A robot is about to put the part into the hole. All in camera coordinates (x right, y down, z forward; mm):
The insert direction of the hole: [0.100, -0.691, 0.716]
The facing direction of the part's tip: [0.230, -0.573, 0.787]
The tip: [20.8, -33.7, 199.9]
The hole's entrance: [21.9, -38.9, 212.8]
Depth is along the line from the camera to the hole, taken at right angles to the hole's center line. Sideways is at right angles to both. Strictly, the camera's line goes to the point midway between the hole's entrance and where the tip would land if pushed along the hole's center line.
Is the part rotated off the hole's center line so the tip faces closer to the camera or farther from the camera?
farther

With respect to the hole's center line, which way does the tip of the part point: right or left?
right

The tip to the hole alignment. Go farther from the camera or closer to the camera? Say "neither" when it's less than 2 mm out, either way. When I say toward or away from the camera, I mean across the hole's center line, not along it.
farther

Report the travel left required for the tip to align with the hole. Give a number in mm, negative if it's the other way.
0.3
